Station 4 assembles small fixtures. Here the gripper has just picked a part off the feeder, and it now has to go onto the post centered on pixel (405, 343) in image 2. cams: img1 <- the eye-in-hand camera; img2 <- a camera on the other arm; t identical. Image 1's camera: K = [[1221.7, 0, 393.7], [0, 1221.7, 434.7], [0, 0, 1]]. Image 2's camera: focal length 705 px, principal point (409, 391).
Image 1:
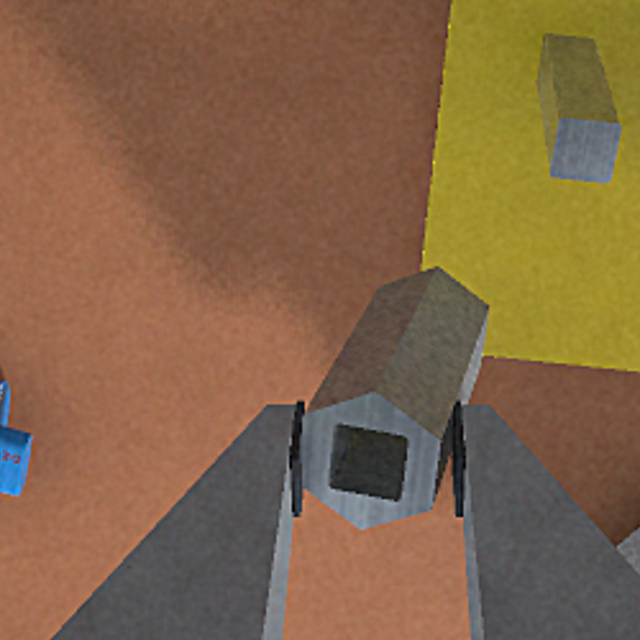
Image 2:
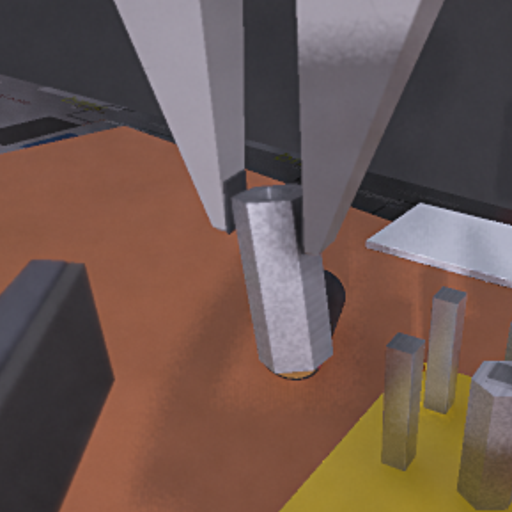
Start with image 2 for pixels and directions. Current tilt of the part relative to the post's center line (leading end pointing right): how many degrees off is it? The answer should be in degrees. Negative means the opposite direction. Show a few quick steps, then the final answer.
Leading end at (296, 358)
30 mm back along its center line: (281, 255)
If it were straight, that would be at (292, 260)
The difference has a component of 12.3 px left
At about 3.9 px/mm, that's 12.3 / 3.9 = 3.2 mm
Its tail end leans asin(3.2 / 30) = 6° that way, so its leading end points right
Answer: 6
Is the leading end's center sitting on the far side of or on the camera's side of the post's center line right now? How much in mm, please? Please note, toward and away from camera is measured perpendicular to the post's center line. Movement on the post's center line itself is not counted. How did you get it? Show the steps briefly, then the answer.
Image 2: leading end at (296, 358), post at (405, 343)
Image 1: leading end at (430, 325), post at (585, 150)
Let g be the gap along the axis, d the offset away from image 2's camera, and s the offset to the right in image 2
s ≈ -32.0 mm
In image 2 it looks -6.1 mm out along the axis: 0.85 g + 0.53 d + 0.05 s = -6.1
In image 1 it looks 20.6 mm out along the axis: 0.35 g - 0.93 d - 0.11 s = 20.6
Solving: g = 5.0 mm, d = -16.5 mm
Answer: 16.5 mm to the camera's side
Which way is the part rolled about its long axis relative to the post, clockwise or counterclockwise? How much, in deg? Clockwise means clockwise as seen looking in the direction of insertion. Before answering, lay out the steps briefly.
Across its leading end, its midline runs from (270, 353) to (323, 362)
Matched to the post, that would run from (270, 353) to (324, 362)
So it's rolled about 0°
Answer: 0°
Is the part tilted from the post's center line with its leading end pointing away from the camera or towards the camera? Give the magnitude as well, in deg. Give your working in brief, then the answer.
Leading end at (296, 358)
30 mm back along its center line: (281, 255)
If it were straight, that would be at (292, 260)
The difference has a component of 6.7 px away from the camera
At about 1.74 px/mm, that's 6.7 / 1.74 = 3.9 mm
Its tail end leans asin(3.9 / 30) = 7° that way, so its leading end points towards the camera
Answer: 7° towards
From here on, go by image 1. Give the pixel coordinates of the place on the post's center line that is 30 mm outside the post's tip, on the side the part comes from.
(602, 230)
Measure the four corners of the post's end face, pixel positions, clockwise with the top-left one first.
(559, 117), (622, 123), (610, 183), (549, 177)
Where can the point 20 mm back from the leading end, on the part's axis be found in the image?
(406, 377)
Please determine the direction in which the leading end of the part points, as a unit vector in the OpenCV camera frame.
[0.20, -0.46, 0.86]
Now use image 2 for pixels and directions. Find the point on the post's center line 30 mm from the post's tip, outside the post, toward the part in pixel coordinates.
(411, 253)
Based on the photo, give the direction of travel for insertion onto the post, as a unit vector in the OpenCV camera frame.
[-0.06, 0.81, 0.59]
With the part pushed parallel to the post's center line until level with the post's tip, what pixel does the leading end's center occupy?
(297, 372)
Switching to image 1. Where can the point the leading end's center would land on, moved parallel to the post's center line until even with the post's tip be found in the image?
(431, 311)
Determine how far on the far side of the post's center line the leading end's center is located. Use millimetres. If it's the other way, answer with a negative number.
25.5
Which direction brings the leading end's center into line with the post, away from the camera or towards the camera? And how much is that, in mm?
25.5 mm towards
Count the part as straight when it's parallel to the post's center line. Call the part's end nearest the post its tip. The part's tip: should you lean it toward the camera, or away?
toward
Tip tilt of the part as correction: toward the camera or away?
As correction, the tip should be tilted 5° toward the camera.
